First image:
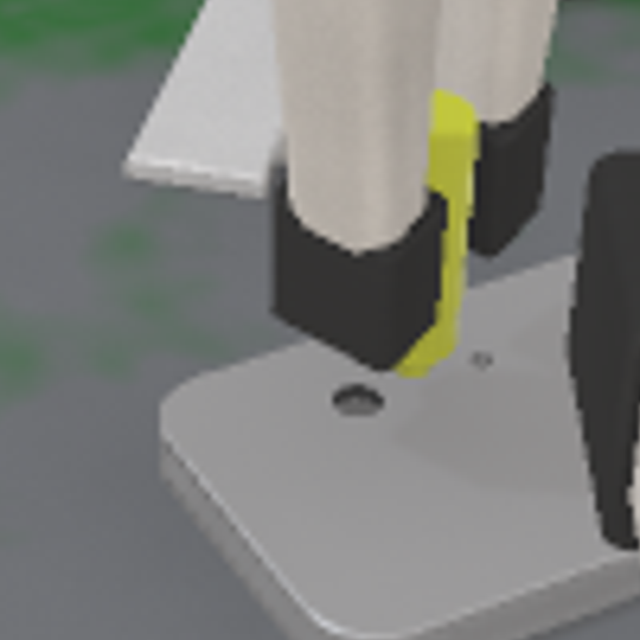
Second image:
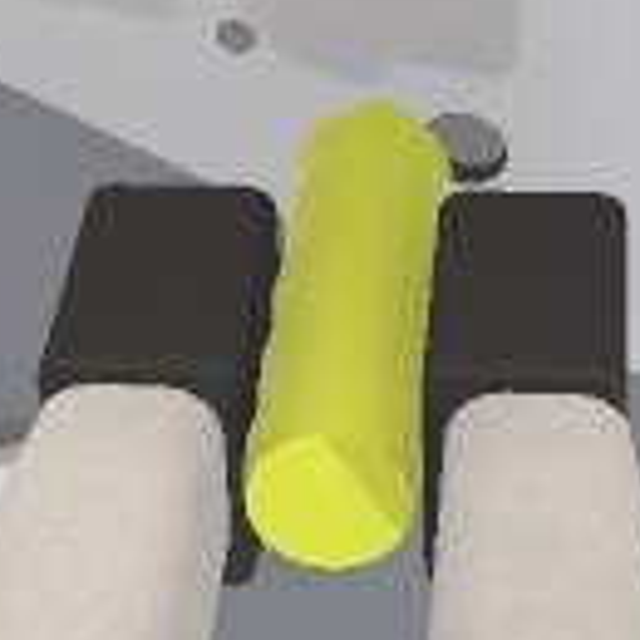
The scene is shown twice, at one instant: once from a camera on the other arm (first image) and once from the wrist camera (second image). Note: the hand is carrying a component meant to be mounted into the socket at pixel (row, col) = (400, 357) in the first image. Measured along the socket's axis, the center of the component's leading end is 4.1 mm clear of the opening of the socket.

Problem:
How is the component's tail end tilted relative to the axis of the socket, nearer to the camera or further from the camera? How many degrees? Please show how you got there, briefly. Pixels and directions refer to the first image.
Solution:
Tip at (412, 364)
30 mm back along its center line: (430, 153)
If it were straight, that would be at (430, 114)
The difference has a component of 33.7 px nearer to the camera
At about 5.94 px/mm, that's 33.7 / 5.94 = 5.7 mm
Its tail end leans asin(5.7 / 30) = 11° that way, so its tip points further from the camera
So: nearer, 11°
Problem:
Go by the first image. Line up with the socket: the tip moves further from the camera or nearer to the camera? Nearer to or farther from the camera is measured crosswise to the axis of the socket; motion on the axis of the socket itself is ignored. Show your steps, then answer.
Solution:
The first image: tip at (412, 364), socket at (357, 400)
The second image: tip at (379, 131), socket at (463, 149)
Let g be the gap along the axis, d the offset away from the first image's camera, and s the offset to the right in the first image
s ≈ 5.3 mm
In the first image it looks 4.0 mm out along the axis: 0.78 g + 0.63 d - 0.01 s = 4.0
In the second image it looks -4.9 mm across the axis (right is positive): -0.68 d - 0.74 s = -4.9
Solving: g = 4.0 mm, d = 1.4 mm
So: nearer
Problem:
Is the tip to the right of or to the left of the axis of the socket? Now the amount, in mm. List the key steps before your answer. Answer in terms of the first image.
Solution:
Tip at (412, 364), socket at (357, 400)
Gap along the axis ≈ 4.1 mm
Pushed straight in, it lands at (410, 395)
Its miss has a component of 52.4 px to the right
Scale that way ≈ 9.89 px/mm
Offset = 52.4 / 9.89 = 5.3 mm
So: right, 5.3 mm
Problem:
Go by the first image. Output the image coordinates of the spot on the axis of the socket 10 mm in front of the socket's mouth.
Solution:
(362, 322)
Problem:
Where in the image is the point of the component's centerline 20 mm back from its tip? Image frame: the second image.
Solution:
(352, 330)
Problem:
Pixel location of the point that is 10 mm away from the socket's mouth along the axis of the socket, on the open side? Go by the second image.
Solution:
(427, 254)
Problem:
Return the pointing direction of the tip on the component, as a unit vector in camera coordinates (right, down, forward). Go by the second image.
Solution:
[0.01, -0.59, 0.81]
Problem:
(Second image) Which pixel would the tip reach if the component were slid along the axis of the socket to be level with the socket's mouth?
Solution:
(395, 89)
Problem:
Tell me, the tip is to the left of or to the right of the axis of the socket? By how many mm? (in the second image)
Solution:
left, 4.9 mm
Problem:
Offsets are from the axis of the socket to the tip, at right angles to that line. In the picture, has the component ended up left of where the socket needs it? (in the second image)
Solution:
Yes
